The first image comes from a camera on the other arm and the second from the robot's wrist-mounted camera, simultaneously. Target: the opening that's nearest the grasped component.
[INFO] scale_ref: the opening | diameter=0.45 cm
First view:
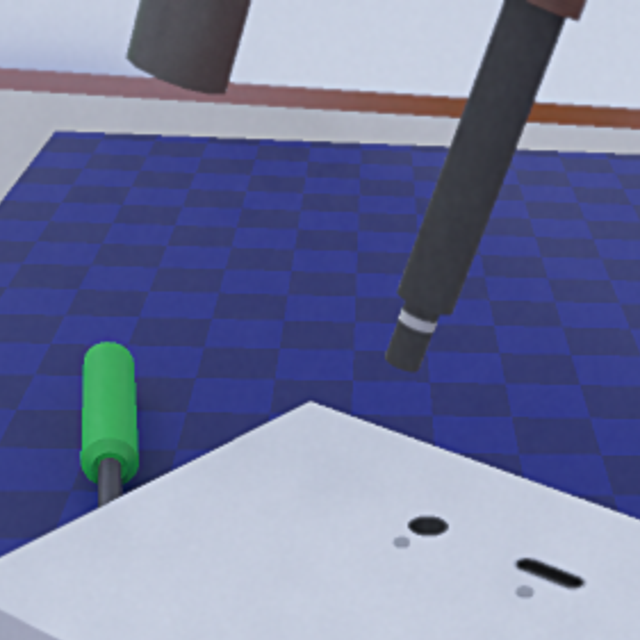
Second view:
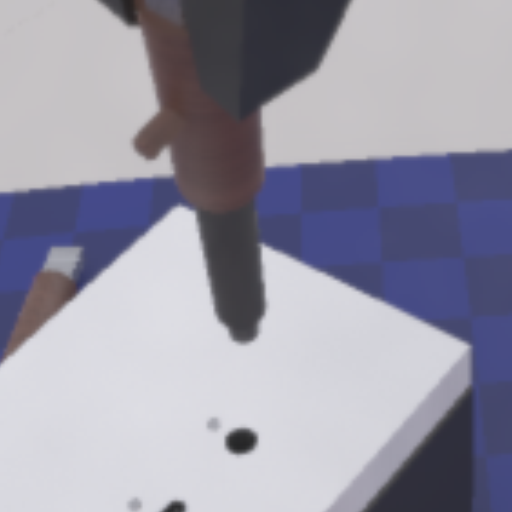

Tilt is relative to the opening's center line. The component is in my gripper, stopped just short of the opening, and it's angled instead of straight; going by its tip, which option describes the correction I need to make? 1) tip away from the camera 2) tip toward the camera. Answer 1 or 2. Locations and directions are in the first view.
1
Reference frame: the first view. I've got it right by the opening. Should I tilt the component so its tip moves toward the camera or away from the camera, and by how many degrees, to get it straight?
Tip away from the camera, 6°
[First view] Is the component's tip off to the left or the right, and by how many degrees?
The left, 19°
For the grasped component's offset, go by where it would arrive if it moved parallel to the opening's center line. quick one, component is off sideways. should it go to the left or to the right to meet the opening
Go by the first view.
to the right
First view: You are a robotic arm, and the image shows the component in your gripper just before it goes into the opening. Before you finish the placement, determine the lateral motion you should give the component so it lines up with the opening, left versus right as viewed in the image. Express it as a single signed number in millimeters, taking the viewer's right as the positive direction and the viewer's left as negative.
+3.6 mm
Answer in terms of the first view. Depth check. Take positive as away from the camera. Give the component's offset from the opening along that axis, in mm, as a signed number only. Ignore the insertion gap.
+2.9
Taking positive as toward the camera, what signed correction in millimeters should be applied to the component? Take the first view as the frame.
+2.9 mm
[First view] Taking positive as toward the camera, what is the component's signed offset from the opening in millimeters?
-2.9 mm
